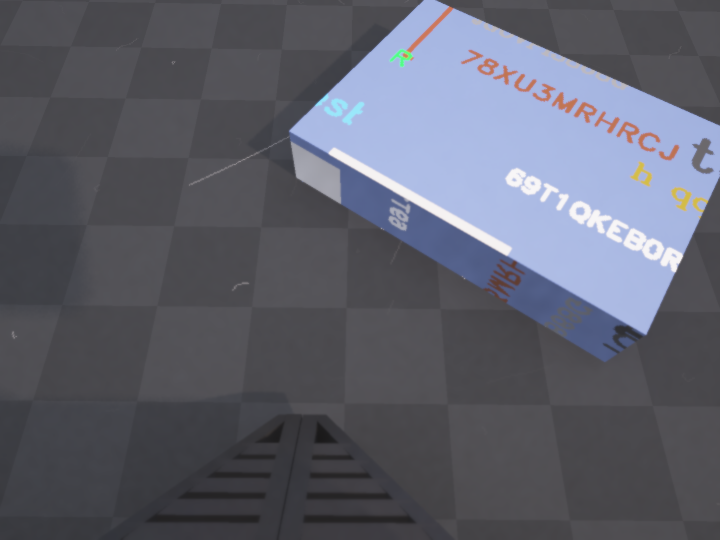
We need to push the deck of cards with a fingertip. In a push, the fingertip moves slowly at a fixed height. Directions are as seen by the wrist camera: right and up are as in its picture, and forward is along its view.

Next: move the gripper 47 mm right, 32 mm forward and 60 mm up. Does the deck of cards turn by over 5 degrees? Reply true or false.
false

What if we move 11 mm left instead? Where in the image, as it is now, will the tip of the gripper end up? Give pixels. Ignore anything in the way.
(249, 431)
